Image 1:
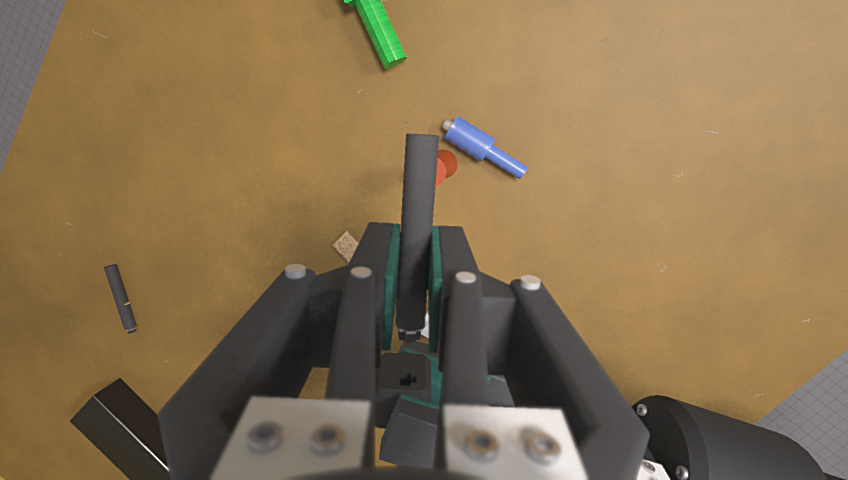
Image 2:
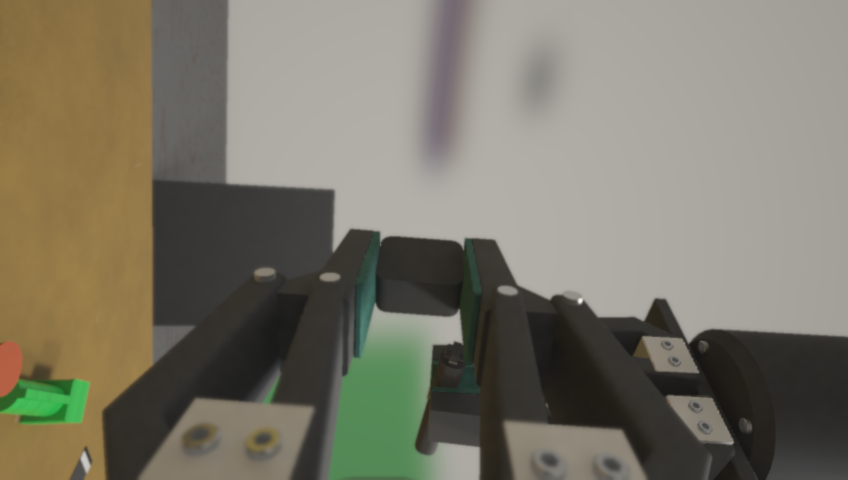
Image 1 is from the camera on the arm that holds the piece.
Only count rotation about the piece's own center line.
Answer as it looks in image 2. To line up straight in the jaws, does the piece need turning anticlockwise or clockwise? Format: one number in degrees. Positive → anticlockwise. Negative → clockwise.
+10
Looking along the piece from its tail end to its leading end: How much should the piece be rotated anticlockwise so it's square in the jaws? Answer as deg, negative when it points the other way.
-10
